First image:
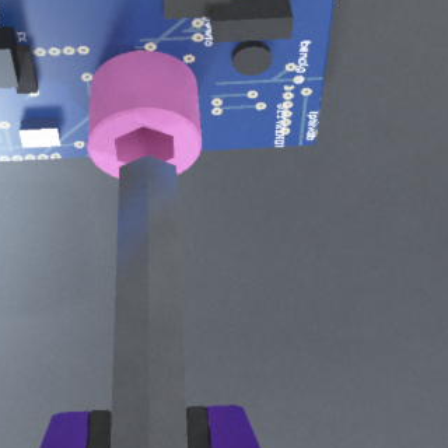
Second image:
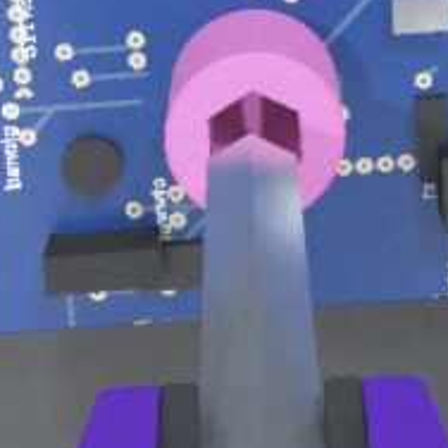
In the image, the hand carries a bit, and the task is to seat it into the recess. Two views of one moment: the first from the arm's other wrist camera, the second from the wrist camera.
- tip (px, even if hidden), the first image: (148, 173)
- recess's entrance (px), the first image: (144, 148)
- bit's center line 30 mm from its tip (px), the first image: (148, 391)
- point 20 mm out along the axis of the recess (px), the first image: (146, 276)
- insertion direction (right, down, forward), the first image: [-0.05, -0.66, 0.75]
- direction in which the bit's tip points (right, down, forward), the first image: [-0.04, -0.62, 0.78]
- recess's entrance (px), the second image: (255, 140)
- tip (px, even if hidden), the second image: (251, 177)
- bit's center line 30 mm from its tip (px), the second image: (260, 414)
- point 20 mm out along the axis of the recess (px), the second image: (257, 256)
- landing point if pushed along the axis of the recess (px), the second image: (251, 151)
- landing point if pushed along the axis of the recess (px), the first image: (147, 143)
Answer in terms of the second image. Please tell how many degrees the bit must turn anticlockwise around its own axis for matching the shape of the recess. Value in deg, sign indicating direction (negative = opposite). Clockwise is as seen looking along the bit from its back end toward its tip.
2.4
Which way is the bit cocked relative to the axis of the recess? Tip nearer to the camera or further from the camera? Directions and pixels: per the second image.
nearer
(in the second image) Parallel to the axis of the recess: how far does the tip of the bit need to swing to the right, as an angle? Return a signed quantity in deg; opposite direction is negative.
0.7
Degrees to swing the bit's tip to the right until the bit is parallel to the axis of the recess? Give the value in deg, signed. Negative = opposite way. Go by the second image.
0.7
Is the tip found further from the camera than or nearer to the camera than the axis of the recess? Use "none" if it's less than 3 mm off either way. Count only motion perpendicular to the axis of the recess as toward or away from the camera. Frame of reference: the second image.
none
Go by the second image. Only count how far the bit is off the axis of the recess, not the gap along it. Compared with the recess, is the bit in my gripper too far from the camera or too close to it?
It's too far from the camera.
